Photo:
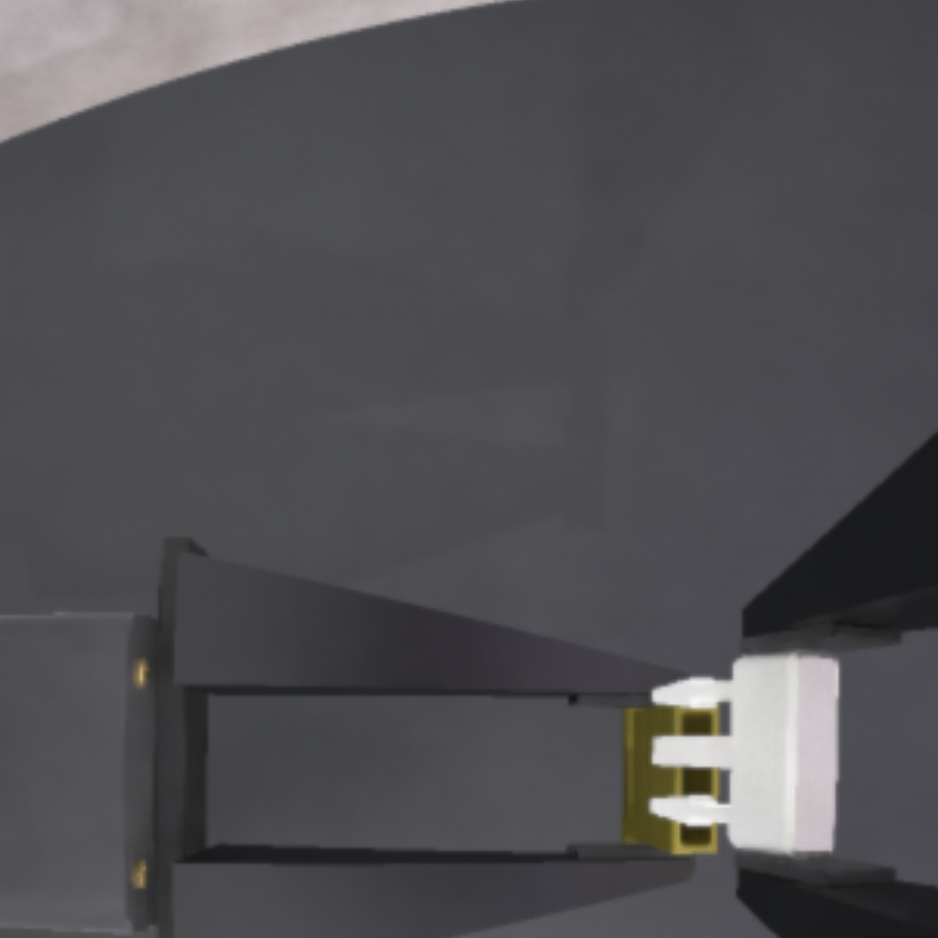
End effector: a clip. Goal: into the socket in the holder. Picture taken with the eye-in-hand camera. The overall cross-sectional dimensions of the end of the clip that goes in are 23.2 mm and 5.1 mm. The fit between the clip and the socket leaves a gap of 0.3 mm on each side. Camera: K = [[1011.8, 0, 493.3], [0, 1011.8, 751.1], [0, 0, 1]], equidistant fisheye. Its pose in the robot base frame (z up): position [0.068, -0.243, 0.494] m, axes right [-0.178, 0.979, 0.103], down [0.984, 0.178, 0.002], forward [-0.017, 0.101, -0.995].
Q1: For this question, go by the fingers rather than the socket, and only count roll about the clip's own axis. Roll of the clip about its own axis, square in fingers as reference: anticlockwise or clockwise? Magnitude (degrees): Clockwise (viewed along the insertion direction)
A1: 0°
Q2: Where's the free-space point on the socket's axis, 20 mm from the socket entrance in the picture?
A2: (735, 782)
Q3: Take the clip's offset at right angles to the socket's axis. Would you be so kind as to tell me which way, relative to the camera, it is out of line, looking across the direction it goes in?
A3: Toward the camera
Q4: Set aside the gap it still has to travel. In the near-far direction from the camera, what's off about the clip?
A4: It's too near the camera.
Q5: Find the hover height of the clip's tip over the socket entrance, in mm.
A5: 4 mm
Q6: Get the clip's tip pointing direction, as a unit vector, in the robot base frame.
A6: [0.02, -0.17, -0.98]
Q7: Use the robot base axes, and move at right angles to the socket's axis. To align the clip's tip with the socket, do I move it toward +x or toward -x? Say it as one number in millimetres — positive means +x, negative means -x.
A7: 4
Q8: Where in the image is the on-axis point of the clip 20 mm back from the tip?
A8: (722, 752)
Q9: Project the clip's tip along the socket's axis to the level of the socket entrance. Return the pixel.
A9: (658, 750)
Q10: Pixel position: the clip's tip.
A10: (665, 750)
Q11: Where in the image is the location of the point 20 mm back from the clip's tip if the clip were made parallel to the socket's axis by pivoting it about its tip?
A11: (701, 751)
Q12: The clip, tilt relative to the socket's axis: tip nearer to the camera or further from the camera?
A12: Nearer
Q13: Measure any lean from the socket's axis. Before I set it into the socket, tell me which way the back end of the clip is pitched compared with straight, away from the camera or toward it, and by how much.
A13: Away from the camera by 10°
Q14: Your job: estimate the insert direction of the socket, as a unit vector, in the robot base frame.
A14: [0.00, 0.00, -1.00]
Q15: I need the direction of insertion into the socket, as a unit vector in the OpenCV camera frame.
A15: [-0.11, 0.00, 0.99]
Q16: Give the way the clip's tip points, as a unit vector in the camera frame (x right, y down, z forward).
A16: [-0.28, -0.01, 0.96]
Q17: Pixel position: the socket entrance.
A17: (697, 778)
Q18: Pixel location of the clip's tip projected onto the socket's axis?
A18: (704, 779)
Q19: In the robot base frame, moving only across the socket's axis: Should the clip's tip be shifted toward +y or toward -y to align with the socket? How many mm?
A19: +y, 8 mm
